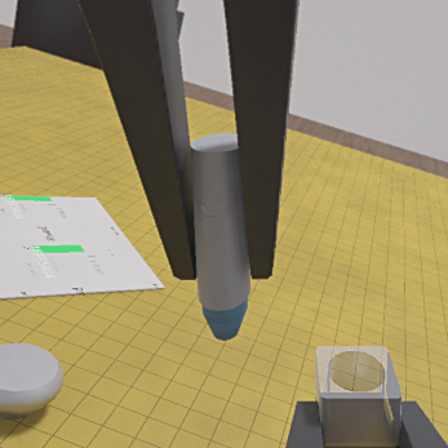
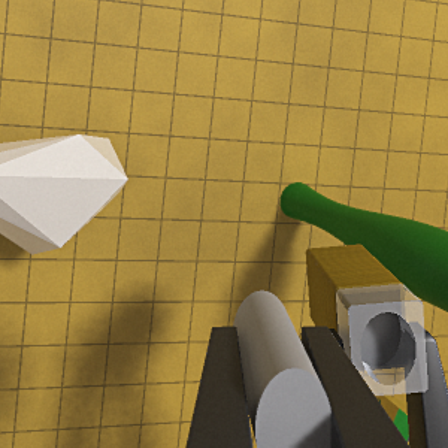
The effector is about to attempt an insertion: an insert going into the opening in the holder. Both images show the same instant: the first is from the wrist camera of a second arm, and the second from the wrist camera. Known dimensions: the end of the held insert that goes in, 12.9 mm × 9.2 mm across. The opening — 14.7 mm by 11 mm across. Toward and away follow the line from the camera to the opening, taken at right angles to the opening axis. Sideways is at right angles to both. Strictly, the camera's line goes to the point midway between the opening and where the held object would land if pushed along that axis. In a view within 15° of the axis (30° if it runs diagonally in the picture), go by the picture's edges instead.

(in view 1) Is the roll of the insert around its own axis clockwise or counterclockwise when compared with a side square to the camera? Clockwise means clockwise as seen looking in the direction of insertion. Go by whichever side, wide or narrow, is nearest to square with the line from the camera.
Clockwise
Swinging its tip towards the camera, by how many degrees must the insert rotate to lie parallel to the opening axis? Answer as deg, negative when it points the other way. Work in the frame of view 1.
+1
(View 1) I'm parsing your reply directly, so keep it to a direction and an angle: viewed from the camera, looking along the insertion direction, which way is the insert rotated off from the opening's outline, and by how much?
clockwise 4°
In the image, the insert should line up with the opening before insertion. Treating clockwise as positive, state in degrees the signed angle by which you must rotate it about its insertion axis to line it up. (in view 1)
-4°
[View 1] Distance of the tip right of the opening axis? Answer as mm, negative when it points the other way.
-26.1
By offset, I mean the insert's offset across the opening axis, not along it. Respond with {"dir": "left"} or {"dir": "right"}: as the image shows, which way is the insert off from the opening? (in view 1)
{"dir": "left"}
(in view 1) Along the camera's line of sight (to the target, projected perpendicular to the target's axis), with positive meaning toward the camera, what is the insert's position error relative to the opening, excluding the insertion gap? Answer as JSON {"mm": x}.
{"mm": -9.5}
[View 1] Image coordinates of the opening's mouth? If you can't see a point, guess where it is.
[356, 370]
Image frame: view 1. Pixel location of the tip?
[226, 331]
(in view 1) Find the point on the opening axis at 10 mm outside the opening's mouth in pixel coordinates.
[357, 323]
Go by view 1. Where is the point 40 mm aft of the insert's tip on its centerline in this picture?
[219, 143]
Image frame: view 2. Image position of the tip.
[254, 317]
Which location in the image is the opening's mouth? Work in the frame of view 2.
[388, 348]
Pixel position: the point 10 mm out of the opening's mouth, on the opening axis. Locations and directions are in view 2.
[405, 370]
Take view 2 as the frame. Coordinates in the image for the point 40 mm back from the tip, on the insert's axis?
[293, 427]
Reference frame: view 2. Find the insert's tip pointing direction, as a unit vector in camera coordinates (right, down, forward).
[-0.03, -0.06, 1.00]
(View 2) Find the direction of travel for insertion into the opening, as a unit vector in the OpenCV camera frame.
[-0.02, -0.04, 1.00]
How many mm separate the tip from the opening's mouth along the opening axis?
3.3 mm
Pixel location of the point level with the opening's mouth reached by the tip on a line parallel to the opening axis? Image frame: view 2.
[252, 311]
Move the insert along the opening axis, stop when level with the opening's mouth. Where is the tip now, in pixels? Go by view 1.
[226, 345]
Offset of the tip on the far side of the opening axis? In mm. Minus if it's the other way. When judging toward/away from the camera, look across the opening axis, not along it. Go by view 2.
-19.9
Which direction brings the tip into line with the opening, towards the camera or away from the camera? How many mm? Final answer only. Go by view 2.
Away, 19.9 mm
